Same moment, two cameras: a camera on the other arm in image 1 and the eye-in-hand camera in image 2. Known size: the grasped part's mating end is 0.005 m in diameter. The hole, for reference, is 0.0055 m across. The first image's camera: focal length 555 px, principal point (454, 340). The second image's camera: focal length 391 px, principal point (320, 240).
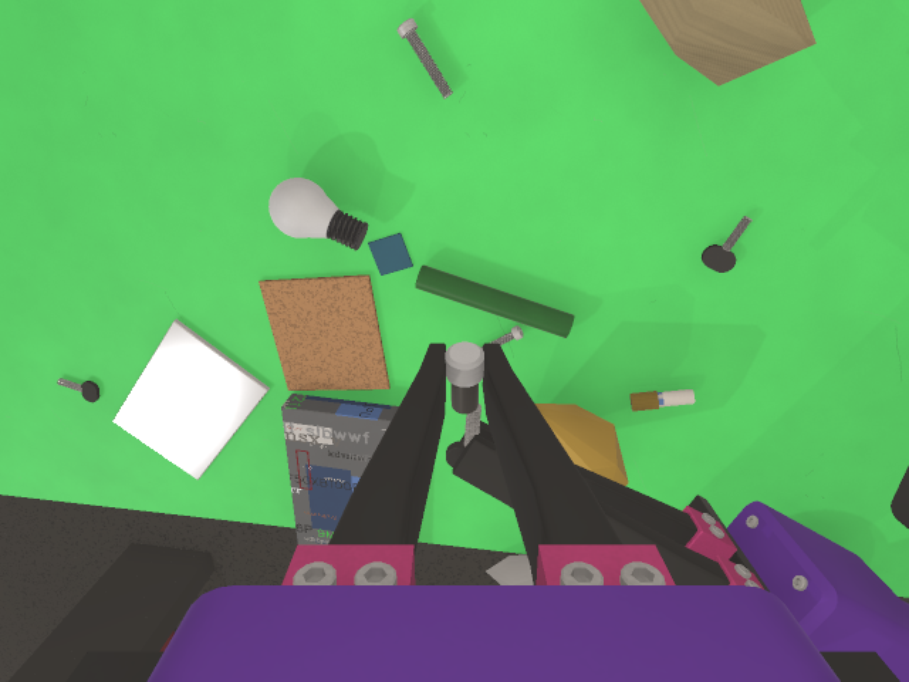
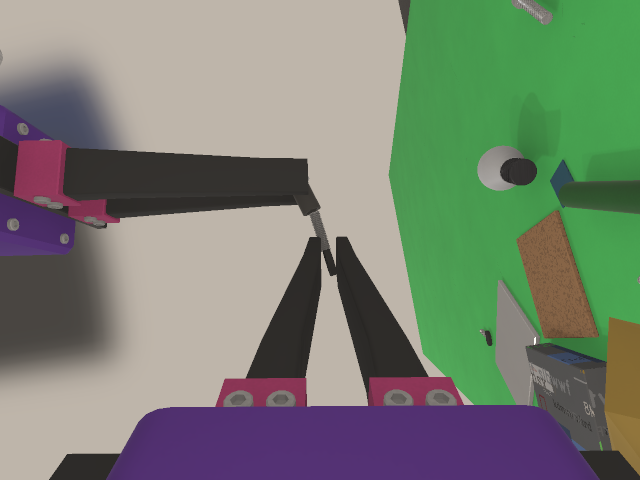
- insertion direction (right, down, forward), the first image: [-0.01, -0.72, -0.69]
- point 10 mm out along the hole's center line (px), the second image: (321, 230)
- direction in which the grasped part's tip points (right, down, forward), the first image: [0.05, -0.82, -0.57]
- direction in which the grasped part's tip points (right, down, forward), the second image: [-0.30, -0.95, 0.10]
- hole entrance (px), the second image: (312, 211)
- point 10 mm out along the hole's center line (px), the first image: (464, 422)
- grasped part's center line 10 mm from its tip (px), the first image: (472, 428)
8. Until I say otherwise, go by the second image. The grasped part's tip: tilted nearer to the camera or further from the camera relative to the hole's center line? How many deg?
nearer, 2.7°
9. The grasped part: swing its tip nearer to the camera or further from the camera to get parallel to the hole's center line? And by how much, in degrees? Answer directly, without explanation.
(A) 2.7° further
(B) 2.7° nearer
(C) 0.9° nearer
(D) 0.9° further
A
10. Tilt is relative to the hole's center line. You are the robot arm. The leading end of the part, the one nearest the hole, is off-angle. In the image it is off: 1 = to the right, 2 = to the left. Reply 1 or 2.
1
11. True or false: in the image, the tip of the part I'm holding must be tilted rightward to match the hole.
False
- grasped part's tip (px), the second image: (314, 212)
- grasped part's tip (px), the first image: (474, 406)
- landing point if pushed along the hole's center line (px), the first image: (474, 403)
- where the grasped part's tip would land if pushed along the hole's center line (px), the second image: (312, 209)
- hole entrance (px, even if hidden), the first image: (464, 403)
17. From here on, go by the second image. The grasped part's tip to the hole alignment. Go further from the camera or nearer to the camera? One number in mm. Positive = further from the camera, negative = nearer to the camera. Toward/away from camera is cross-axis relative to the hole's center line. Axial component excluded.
+3
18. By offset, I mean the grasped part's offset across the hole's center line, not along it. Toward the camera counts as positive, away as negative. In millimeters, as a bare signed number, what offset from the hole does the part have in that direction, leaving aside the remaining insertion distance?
3
